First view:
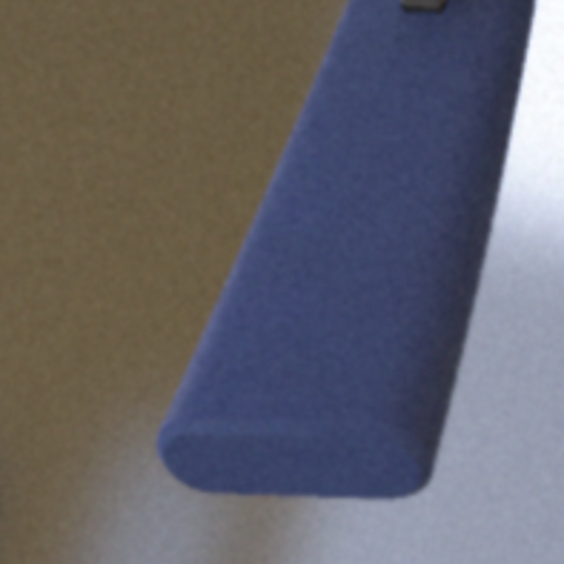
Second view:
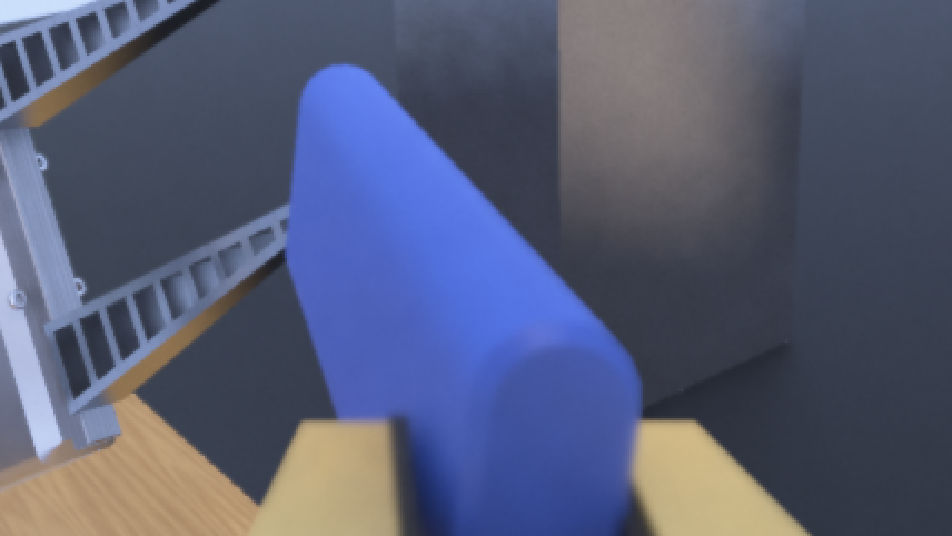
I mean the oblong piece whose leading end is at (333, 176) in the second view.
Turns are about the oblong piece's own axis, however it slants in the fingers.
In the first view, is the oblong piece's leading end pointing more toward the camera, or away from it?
Toward
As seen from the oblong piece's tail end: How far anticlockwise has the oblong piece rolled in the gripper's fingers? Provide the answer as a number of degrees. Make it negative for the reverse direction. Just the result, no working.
-6
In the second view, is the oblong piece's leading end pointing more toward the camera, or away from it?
Away
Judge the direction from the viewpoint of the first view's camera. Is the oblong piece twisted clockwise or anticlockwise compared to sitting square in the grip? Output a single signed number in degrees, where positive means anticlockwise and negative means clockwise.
6
